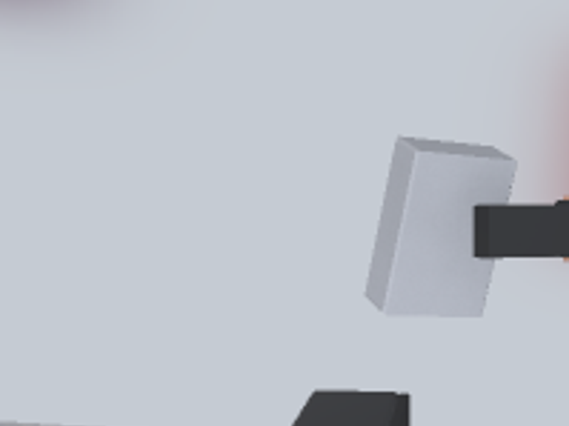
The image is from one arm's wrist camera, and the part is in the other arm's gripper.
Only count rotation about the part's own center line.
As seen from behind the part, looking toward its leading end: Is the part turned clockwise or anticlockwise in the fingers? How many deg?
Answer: 19° anticlockwise

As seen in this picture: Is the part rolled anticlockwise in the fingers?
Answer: No
